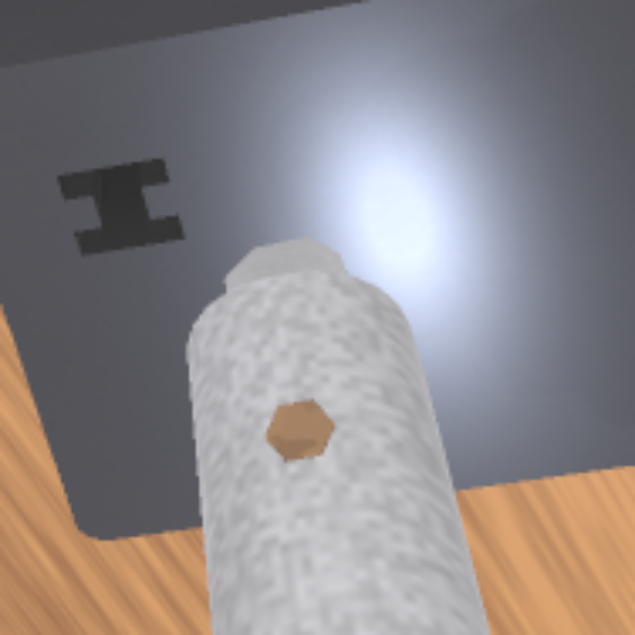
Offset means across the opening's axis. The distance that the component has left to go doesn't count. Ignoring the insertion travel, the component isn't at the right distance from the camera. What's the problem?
It's too close to the camera.

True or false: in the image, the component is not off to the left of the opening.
True
